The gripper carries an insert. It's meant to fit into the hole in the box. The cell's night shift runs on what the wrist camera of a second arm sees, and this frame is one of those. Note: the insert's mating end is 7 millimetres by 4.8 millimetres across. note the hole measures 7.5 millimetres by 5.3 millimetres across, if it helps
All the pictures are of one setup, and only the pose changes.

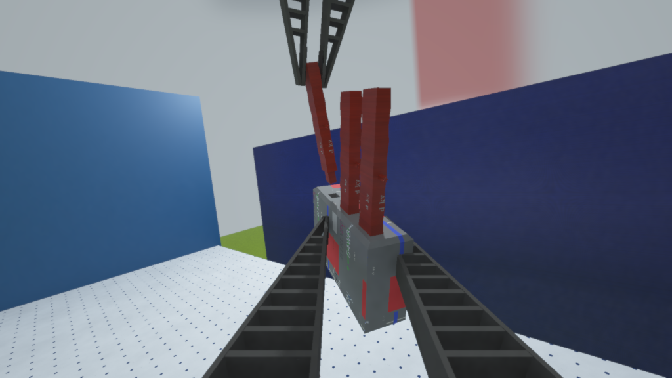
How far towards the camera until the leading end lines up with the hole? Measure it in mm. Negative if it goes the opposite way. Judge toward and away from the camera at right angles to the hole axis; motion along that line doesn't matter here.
2.8
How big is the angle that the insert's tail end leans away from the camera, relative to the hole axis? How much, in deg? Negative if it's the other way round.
1
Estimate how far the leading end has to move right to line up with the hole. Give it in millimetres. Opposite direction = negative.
1.5
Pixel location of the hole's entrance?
(334, 195)
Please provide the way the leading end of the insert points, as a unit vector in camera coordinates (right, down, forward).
[0.17, 0.94, 0.30]
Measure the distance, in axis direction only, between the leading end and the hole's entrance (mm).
8.3 mm

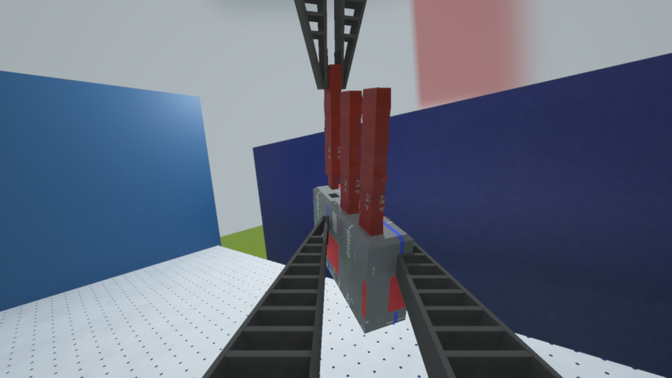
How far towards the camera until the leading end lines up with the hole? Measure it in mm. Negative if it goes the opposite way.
-1.6
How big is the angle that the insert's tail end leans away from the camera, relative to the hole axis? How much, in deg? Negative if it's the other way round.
0
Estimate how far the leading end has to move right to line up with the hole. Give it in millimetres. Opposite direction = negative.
0.4
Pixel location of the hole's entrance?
(334, 195)
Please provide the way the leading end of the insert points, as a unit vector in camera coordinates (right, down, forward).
[0.01, 0.95, 0.32]
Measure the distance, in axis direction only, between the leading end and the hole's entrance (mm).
5.7 mm

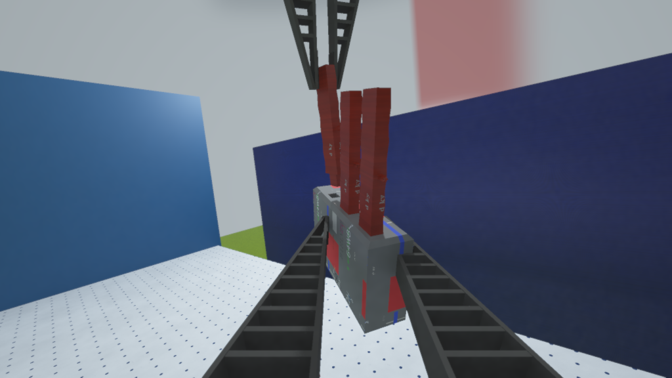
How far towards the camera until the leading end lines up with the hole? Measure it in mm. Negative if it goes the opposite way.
0.9
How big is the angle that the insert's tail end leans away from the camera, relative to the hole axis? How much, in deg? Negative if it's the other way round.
4
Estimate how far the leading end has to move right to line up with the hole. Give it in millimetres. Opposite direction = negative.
-1.9
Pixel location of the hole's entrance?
(334, 195)
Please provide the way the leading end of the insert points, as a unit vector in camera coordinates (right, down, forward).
[0.11, 0.96, 0.26]
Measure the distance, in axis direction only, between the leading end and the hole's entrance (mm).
6.5 mm

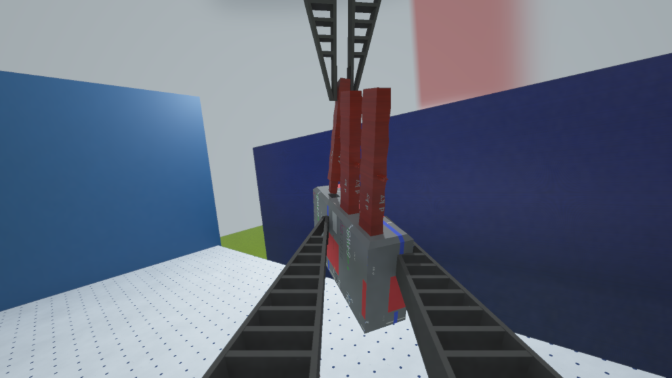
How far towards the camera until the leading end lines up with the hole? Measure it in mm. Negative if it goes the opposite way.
3.2
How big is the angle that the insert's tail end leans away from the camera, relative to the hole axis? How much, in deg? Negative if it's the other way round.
10
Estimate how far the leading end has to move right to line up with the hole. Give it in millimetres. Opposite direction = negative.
1.0
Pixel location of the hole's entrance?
(334, 195)
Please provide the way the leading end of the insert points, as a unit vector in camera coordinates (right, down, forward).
[-0.10, 0.98, 0.15]
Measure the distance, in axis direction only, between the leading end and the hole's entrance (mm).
0.9 mm

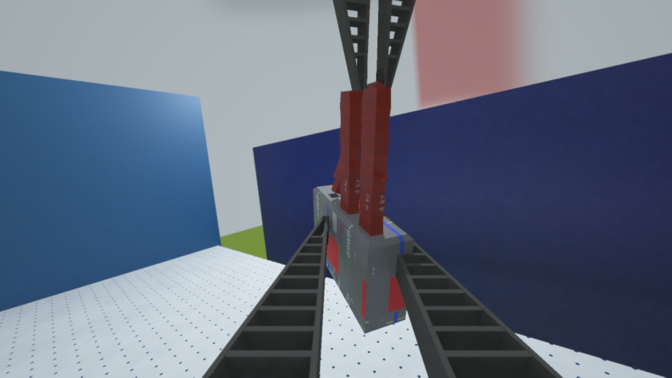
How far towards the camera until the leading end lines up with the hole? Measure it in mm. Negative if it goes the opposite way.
-3.7
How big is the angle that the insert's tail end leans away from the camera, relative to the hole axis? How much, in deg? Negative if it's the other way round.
14
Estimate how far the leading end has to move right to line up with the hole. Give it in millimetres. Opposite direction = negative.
-1.3
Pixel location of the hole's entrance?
(334, 195)
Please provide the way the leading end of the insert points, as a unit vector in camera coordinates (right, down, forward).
[-0.35, 0.93, 0.08]
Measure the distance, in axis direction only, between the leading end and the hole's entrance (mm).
3.3 mm

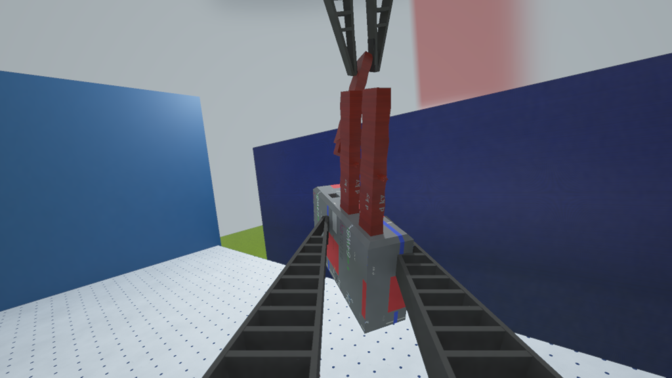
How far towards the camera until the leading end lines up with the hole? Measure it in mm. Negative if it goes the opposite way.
2.6
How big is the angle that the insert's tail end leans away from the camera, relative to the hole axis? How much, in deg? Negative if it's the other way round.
29
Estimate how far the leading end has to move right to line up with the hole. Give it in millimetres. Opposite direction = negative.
-3.0
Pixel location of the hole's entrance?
(334, 195)
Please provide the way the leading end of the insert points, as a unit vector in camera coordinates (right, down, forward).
[-0.26, 0.95, -0.18]
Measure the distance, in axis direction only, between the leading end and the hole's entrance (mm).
26.9 mm

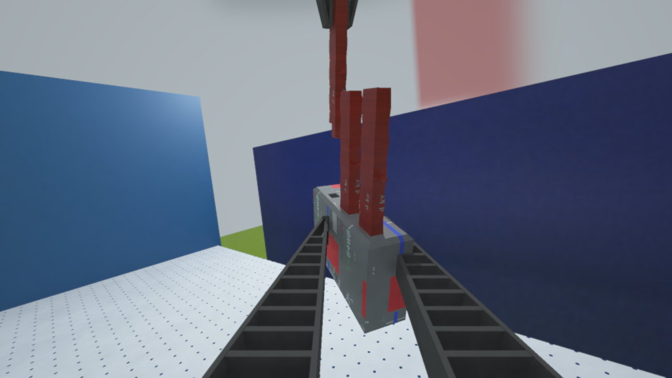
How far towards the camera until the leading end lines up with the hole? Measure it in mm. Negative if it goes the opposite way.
2.0
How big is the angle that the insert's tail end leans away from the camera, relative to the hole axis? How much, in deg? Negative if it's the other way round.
0
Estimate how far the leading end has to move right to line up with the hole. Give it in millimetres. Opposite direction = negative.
-2.1
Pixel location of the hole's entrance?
(334, 195)
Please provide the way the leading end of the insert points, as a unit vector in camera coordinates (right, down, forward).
[-0.01, 0.94, 0.33]
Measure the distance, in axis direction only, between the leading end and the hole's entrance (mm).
37.6 mm

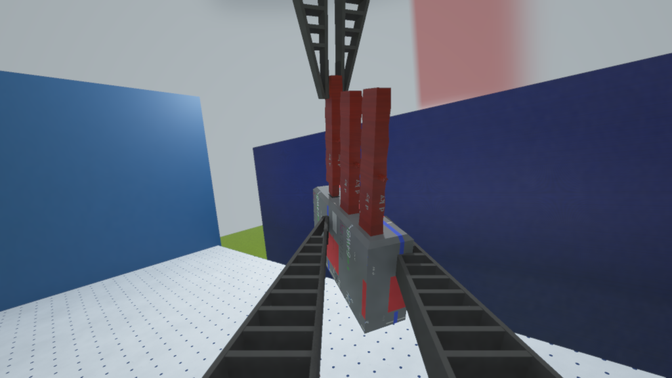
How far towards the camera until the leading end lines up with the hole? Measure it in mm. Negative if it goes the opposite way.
0.0
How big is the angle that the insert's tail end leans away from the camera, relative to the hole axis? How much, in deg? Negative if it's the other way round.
0
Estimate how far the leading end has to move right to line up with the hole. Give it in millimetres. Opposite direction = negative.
0.0
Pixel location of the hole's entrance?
(334, 195)
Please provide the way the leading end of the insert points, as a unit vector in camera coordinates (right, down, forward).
[0.01, 0.95, 0.32]
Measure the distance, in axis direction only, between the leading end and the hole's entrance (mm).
0.5 mm
